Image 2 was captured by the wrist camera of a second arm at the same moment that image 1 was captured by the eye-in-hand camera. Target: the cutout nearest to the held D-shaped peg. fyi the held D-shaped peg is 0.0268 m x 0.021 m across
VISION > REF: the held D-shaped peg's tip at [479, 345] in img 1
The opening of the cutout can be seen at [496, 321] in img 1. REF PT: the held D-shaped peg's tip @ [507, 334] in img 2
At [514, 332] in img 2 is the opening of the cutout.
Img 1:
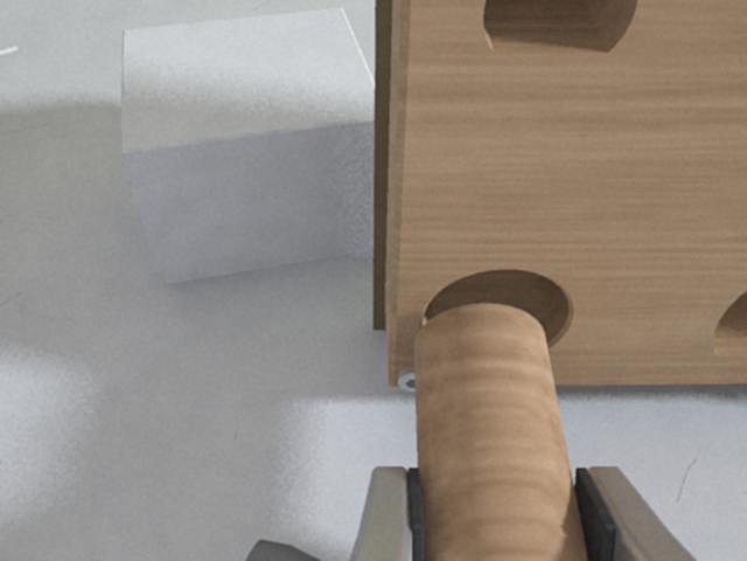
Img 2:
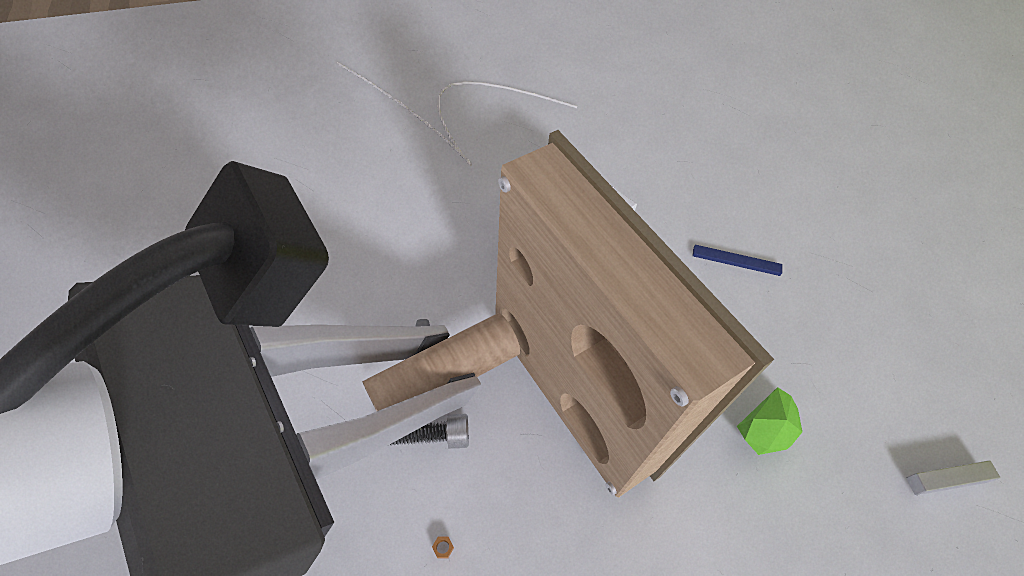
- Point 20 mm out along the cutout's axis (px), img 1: [510, 407]
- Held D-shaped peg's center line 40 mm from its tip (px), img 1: [500, 539]
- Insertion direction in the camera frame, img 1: [-0.02, -0.72, 0.69]
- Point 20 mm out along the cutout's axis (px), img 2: [484, 349]
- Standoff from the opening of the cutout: 2.2 mm
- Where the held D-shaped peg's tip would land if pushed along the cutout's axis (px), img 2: [511, 332]
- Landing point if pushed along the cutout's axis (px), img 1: [477, 337]
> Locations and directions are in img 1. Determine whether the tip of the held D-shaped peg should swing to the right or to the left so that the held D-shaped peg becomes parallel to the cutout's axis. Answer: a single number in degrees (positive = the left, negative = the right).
2
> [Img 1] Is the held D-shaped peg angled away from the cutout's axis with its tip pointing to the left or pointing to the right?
Right
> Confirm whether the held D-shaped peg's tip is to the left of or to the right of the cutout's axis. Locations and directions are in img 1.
Left
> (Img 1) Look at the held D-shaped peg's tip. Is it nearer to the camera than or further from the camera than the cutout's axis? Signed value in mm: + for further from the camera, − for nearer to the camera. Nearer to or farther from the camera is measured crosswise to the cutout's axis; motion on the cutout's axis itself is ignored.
4.2
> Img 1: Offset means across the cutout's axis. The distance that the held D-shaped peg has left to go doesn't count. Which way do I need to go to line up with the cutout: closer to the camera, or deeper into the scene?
Closer to the camera.
